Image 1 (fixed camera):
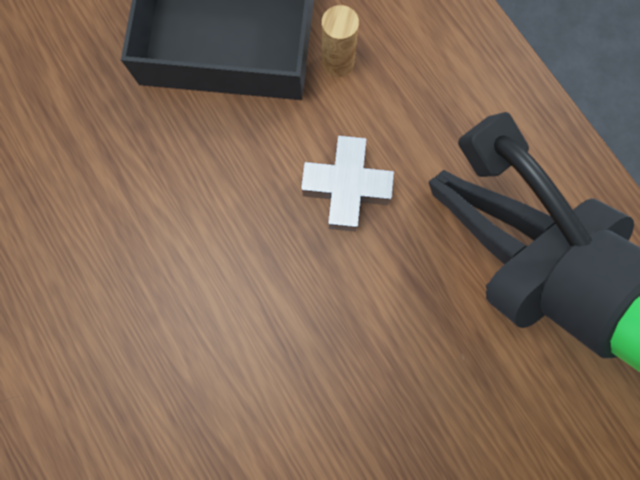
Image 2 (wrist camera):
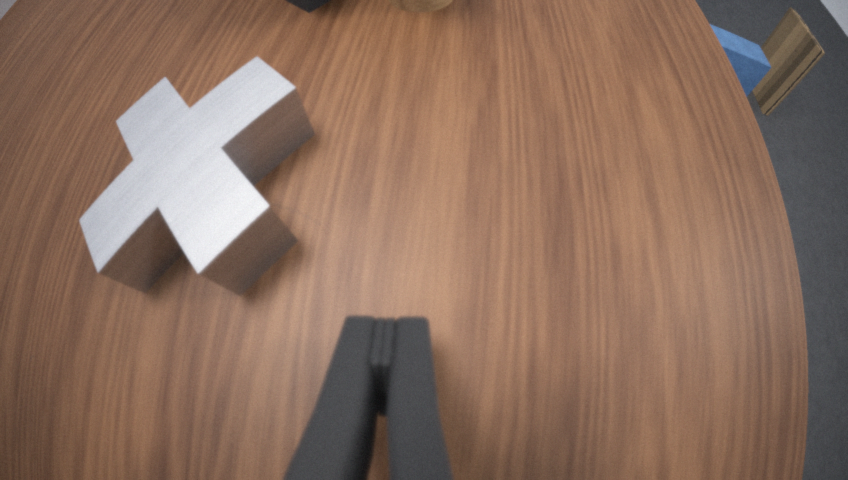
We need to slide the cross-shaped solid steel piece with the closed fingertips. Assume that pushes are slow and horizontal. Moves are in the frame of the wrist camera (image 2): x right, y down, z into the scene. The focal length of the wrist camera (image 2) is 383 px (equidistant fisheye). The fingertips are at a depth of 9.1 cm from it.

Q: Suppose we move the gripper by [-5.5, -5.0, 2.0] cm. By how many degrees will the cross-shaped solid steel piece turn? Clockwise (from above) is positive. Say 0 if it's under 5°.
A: -16

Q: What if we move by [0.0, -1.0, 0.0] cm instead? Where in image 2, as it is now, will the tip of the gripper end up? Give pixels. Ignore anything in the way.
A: [390, 307]
